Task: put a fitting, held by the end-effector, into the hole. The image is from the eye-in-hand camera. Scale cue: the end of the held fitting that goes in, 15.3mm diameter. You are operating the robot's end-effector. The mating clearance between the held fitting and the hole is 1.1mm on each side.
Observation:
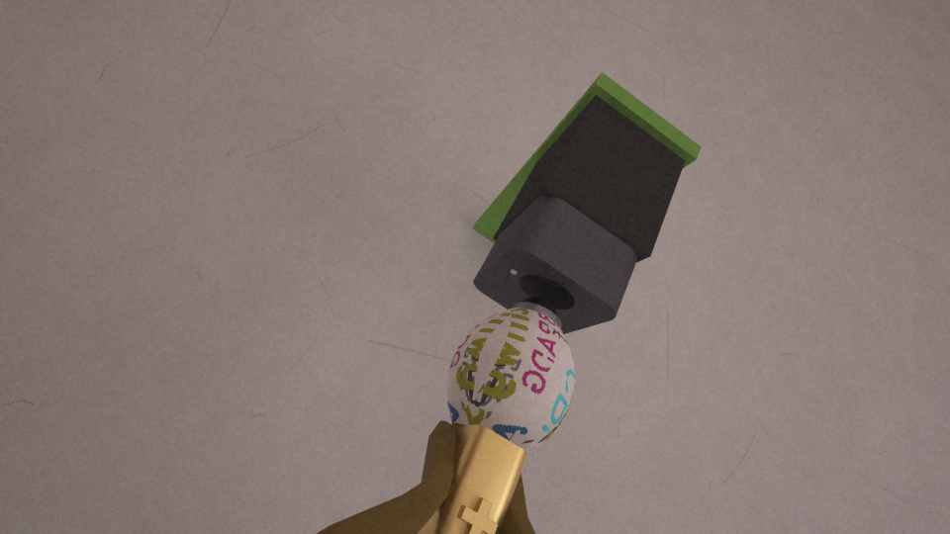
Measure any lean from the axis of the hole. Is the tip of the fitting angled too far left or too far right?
Too far left

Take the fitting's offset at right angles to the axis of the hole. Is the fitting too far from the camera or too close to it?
Too far from the camera, by 3 mm.

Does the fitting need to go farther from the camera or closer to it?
Closer to the camera, by 3 mm.

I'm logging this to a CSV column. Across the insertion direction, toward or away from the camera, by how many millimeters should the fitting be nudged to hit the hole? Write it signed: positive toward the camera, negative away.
3

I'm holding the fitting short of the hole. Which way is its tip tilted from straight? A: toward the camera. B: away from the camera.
B

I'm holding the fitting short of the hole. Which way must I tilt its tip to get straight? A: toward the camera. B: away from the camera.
A
